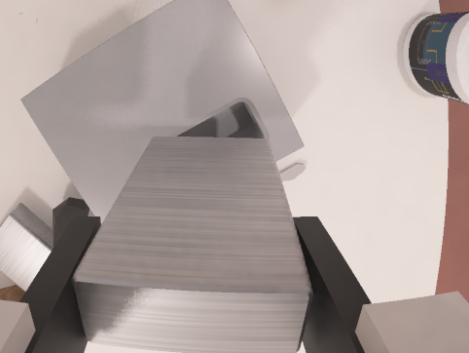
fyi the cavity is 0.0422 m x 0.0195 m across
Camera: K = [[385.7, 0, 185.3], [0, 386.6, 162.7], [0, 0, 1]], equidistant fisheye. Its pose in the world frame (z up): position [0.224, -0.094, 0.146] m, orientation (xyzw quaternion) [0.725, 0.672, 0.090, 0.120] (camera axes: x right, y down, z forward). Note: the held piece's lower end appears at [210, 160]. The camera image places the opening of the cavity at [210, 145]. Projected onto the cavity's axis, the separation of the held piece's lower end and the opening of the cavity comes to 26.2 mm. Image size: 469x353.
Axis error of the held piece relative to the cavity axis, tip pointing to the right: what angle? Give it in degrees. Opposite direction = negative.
+4

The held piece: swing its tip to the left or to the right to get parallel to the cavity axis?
left

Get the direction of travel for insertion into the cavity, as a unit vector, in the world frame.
[0.00, 0.00, -1.00]

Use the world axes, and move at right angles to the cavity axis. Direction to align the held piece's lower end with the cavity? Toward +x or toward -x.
+x

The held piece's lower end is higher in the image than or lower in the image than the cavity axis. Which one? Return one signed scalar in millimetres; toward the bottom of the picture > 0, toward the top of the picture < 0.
-2

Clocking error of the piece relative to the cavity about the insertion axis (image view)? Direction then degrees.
CW 29 deg

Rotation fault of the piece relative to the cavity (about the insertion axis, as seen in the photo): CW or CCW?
CW

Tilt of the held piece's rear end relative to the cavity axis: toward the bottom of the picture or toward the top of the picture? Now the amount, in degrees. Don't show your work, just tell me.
4 deg down

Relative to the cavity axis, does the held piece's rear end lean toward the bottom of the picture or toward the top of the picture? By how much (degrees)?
4 deg down

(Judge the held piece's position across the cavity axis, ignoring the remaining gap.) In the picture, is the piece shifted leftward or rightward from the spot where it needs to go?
It's shifted leftward.

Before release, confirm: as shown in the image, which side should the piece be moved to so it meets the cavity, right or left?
Right

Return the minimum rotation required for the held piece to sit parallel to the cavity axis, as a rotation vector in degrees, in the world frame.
[-4, -4, 0]
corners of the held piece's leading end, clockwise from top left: [153, 137], [267, 140], [264, 182], [155, 179]
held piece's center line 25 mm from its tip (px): [206, 192]
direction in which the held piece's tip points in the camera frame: [0.10, -0.37, 0.92]
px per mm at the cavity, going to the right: 2.5
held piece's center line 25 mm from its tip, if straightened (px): [212, 186]
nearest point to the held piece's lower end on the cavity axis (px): [212, 165]
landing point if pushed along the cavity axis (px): [208, 141]
